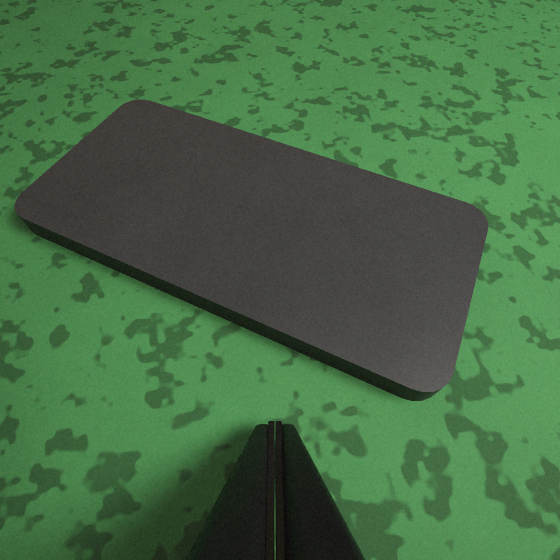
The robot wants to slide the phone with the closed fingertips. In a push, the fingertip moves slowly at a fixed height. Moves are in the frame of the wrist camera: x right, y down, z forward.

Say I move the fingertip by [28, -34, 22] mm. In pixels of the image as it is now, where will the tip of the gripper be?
[362, 301]

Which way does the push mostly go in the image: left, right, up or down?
up

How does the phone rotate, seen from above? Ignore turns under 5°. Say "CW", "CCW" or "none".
CCW
